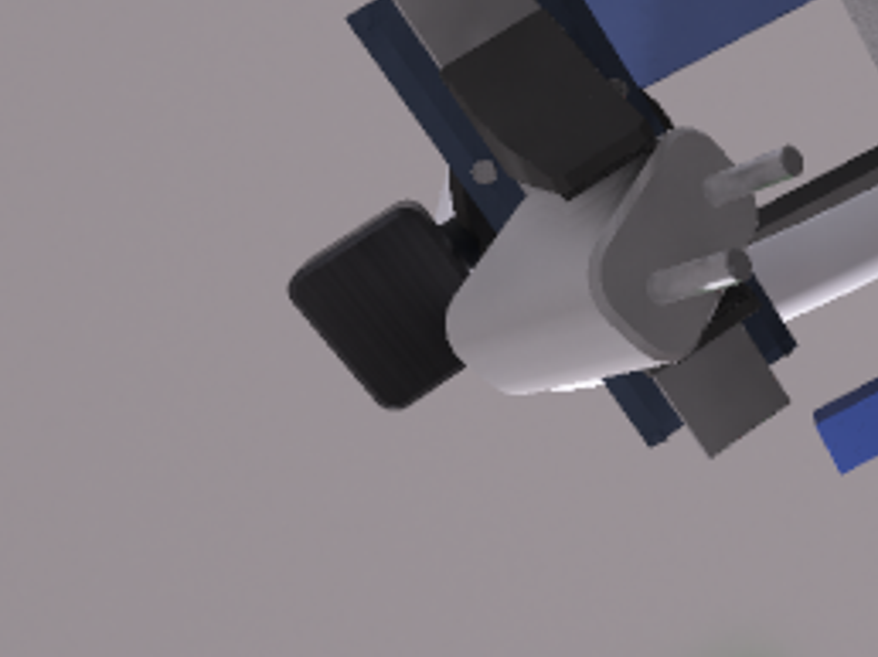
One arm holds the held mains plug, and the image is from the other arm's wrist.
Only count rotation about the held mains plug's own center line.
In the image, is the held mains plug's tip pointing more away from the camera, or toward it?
toward
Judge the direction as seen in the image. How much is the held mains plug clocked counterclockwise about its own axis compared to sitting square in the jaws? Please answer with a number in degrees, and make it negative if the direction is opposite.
+15
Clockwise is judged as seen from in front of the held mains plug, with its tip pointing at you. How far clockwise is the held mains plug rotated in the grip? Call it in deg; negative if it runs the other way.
-15
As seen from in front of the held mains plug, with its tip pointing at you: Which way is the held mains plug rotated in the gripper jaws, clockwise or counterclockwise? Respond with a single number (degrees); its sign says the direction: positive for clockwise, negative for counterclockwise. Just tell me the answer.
-15
